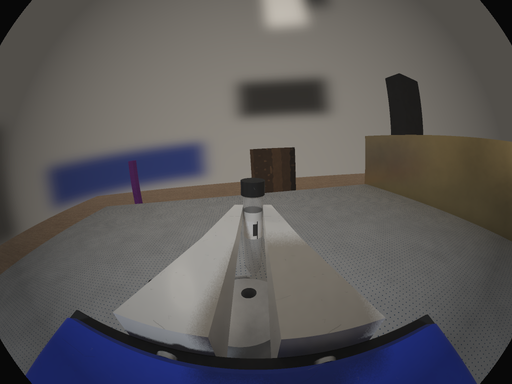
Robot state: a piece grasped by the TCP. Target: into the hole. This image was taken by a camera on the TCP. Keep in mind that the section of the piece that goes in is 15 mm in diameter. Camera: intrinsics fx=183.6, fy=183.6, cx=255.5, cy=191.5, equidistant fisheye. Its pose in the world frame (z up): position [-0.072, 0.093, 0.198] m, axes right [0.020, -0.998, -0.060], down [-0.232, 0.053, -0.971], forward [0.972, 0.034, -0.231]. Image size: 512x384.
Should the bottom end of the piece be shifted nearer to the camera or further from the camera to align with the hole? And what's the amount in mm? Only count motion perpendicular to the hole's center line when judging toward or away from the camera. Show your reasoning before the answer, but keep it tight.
Lower end at [253, 275], hole at [248, 292]
Gap along the axis ≈ 38.8 mm
Pushed straight in, it lands at [255, 302]
Its miss has a component of 10.0 px nearer to the camera
Scale that way ≈ 0.63 px/mm
Offset = 10.0 / 0.63 = 15.9 mm
Answer: Further, 15.9 mm
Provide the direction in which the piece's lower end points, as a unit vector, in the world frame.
[0.04, 0.06, -1.00]
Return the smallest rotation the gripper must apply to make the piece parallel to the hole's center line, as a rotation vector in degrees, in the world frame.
[-3, 2, 0]
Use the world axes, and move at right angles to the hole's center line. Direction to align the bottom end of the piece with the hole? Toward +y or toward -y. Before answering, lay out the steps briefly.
Move to the right ≈ -6.5 mm, along [0.11, -0.99, 0.00]
Move further from the camera ≈ 15.8 mm, along [0.99, 0.11, 0.00]
y: -6.5 × -0.99 + 15.8 × 0.11 = 8.2 mm
Answer: +y
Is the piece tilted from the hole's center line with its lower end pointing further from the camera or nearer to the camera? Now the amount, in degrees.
Further, 3 degrees
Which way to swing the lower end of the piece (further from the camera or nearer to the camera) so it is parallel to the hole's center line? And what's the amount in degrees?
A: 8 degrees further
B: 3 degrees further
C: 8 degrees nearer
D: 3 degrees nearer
D
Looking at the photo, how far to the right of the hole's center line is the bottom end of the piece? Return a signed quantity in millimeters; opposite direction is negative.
6.5
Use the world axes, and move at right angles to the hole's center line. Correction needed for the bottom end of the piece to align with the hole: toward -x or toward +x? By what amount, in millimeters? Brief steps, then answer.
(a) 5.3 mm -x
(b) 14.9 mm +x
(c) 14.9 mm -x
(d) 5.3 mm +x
Move to the right ≈ -6.5 mm, along [0.11, -0.99, 0.00]
Move further from the camera ≈ 15.8 mm, along [0.99, 0.11, 0.00]
x: -6.5 × 0.11 + 15.8 × 0.99 = 14.9 mm
Answer: b
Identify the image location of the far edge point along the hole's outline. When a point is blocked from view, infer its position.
[248, 287]
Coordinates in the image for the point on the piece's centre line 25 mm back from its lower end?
[253, 254]
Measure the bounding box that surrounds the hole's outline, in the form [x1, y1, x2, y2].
[241, 287, 256, 298]
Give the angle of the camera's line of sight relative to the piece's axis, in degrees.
48 degrees
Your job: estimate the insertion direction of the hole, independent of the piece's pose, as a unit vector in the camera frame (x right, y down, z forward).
[0.06, 0.97, 0.23]
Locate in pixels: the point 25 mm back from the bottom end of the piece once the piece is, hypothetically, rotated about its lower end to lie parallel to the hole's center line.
[251, 253]
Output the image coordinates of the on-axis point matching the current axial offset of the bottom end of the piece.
[245, 266]
